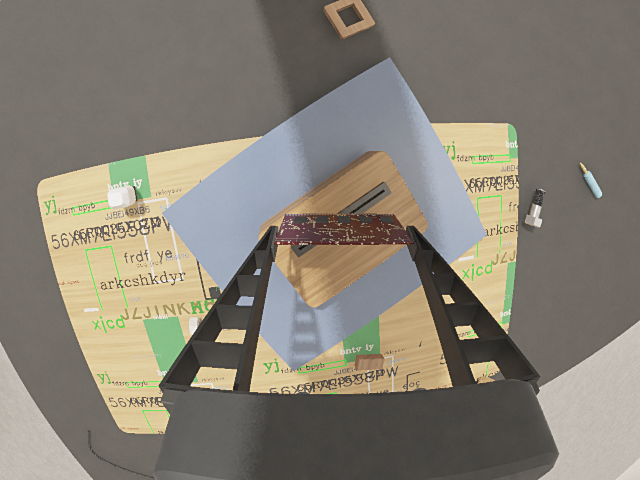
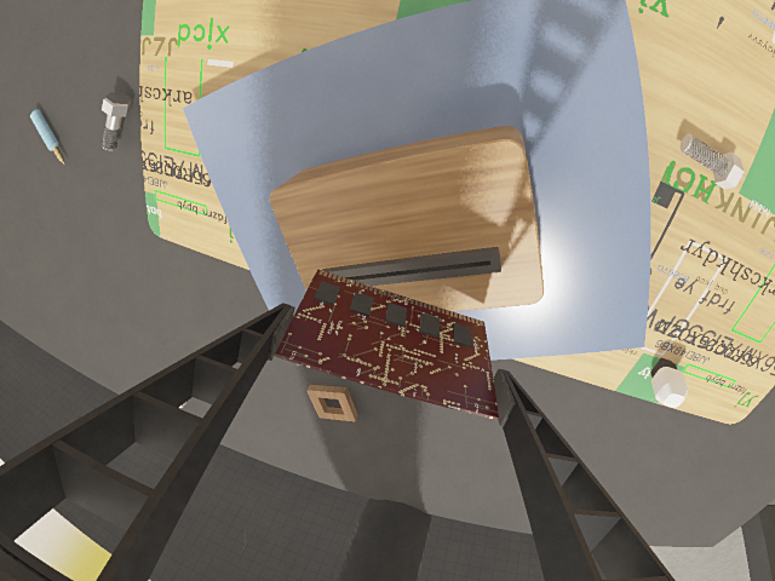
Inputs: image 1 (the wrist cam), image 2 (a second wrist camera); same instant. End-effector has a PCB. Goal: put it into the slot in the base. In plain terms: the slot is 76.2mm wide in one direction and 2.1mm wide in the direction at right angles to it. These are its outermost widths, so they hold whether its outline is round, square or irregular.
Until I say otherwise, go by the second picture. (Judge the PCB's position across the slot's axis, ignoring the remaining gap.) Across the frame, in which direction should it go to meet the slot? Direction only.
left

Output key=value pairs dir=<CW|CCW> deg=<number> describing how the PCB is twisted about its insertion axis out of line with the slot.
dir=CW deg=33

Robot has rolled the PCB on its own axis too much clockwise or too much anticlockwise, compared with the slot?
clockwise

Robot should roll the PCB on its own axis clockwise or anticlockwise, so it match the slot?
anticlockwise

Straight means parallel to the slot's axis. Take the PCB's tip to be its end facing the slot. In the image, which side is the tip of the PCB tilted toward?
Left

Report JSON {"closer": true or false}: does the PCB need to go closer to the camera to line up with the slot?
{"closer": true}

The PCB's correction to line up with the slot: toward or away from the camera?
Toward

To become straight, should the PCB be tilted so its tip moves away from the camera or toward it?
It should be tilted so its tip moves toward the camera.
